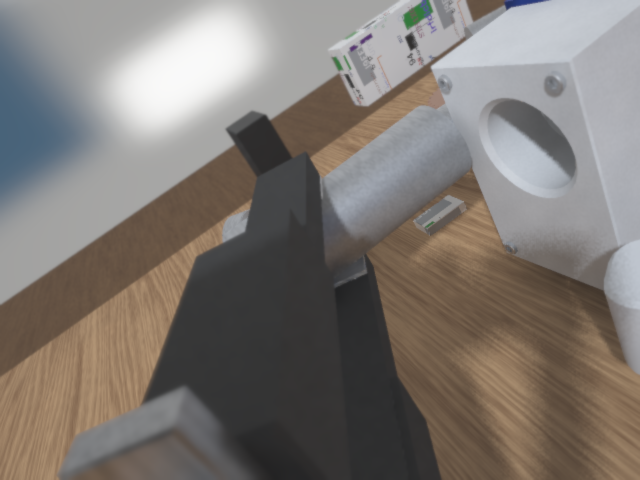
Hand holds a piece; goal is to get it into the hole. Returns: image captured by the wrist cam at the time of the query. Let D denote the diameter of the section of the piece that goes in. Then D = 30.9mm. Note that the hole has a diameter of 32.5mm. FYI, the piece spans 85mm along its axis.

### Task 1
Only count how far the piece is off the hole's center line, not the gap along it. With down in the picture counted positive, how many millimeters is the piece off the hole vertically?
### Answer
-19.8 mm
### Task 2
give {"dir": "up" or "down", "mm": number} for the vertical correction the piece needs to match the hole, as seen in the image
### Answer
{"dir": "down", "mm": 19.8}
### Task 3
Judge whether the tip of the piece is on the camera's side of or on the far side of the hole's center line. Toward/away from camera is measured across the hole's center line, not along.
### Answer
Far side
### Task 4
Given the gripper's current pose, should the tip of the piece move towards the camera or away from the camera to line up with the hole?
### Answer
Towards
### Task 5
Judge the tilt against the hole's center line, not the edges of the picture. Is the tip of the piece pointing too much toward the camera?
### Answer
Yes
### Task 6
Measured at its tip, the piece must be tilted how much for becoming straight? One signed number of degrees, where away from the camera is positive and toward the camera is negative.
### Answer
+2°
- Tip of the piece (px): (440, 141)
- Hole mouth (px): (523, 150)
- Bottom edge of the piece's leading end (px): (466, 173)
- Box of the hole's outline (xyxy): [483, 104, 570, 192]
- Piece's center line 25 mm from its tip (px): (390, 180)
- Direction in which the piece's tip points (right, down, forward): [0.78, -0.60, 0.15]
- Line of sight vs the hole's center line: 56°
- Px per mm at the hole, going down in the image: 3.3
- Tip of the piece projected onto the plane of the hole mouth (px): (444, 137)
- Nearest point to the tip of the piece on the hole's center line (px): (519, 153)
